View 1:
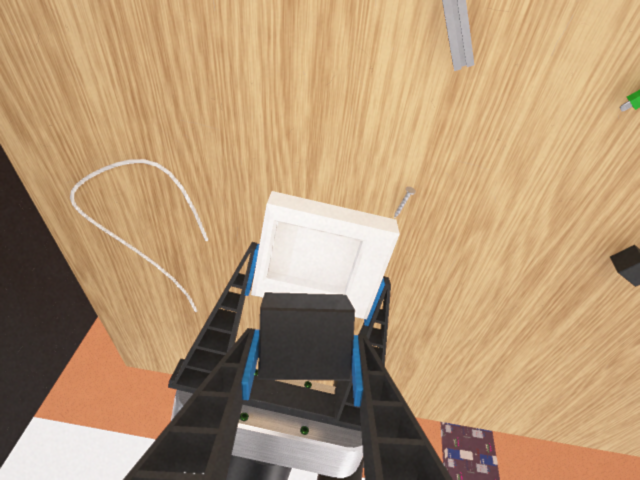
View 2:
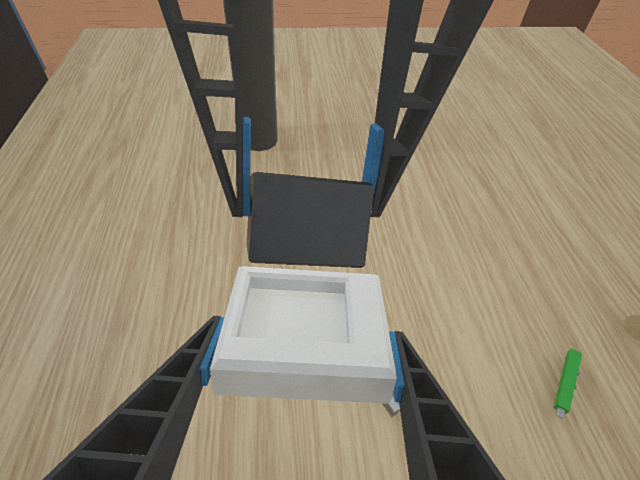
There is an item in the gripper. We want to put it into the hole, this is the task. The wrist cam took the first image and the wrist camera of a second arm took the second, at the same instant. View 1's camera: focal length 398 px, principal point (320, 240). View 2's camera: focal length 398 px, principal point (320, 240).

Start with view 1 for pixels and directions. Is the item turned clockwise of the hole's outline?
No.
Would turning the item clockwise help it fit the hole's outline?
Yes.
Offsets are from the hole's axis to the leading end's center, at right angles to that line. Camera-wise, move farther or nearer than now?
Nearer
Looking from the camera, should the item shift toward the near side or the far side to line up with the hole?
Near side
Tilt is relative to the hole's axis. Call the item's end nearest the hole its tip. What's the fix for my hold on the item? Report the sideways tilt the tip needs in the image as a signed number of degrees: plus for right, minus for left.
4°
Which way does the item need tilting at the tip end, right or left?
Right
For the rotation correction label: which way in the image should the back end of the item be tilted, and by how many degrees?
Left, 4°
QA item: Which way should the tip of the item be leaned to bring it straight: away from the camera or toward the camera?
The tip should be leaned 26° toward the camera.
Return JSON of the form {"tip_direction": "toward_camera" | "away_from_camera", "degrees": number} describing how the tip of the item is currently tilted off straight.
{"tip_direction": "away_from_camera", "degrees": 26}
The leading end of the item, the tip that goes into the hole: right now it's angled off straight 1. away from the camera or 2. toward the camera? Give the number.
1
